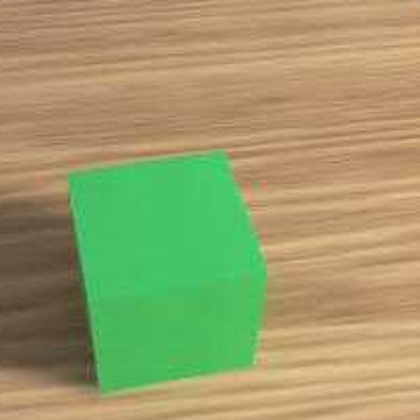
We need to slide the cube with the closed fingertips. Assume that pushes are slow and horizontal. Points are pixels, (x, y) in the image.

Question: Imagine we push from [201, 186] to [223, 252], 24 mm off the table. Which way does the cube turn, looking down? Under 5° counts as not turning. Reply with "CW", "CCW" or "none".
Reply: CW
